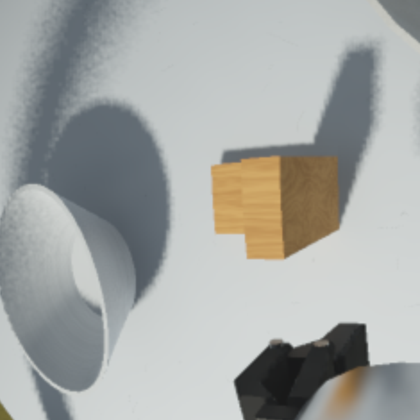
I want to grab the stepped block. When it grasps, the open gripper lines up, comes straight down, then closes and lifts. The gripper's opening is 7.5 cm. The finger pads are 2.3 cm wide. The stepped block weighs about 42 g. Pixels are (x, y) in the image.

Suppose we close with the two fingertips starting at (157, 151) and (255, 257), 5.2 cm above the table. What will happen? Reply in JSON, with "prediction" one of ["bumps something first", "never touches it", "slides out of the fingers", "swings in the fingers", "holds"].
{"prediction": "bumps something first"}
